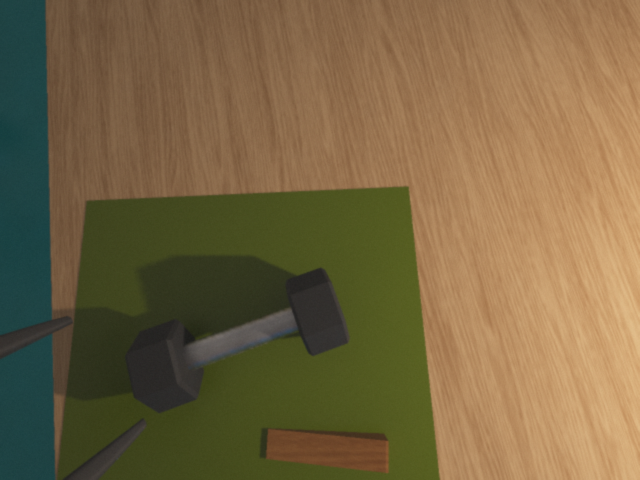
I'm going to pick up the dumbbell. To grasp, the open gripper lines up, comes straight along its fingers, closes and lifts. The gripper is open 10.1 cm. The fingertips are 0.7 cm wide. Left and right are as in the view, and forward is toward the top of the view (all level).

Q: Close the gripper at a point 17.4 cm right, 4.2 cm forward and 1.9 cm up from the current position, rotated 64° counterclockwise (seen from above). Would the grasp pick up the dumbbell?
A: No
